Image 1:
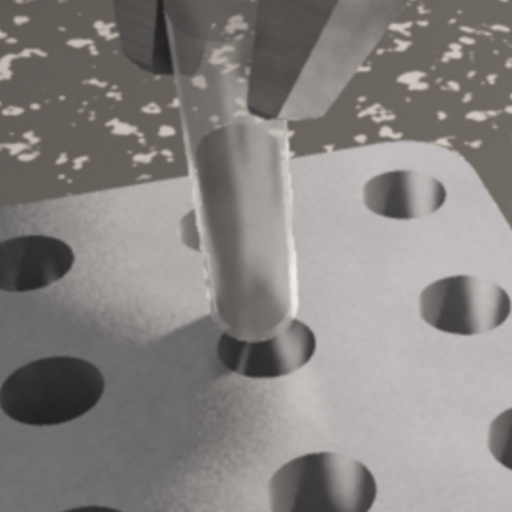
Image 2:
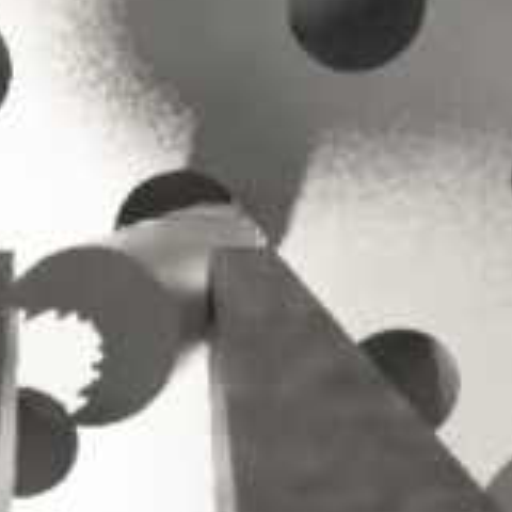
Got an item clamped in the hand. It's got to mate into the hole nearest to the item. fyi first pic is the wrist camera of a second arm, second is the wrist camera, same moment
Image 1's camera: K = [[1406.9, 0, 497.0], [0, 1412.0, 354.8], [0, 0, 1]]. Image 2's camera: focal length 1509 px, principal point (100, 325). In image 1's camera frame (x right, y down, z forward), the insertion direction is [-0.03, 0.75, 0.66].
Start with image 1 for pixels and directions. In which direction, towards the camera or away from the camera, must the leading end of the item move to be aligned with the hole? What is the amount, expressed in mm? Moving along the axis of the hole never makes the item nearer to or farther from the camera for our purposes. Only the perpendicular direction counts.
towards, 3.2 mm
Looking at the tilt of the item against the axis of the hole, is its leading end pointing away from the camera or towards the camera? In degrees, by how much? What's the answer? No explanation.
away, 17°
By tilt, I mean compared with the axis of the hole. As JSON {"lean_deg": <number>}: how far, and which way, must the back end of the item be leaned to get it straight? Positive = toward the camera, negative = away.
{"lean_deg": -17}
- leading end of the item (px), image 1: (254, 308)
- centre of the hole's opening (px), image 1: (266, 345)
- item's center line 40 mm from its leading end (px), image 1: (231, 87)
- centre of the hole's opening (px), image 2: (178, 234)
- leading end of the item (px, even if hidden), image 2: (213, 261)
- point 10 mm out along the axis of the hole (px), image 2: (183, 267)
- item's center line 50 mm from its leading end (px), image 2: (94, 332)
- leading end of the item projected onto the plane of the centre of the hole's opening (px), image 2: (210, 250)
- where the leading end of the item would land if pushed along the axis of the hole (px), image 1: (256, 329)
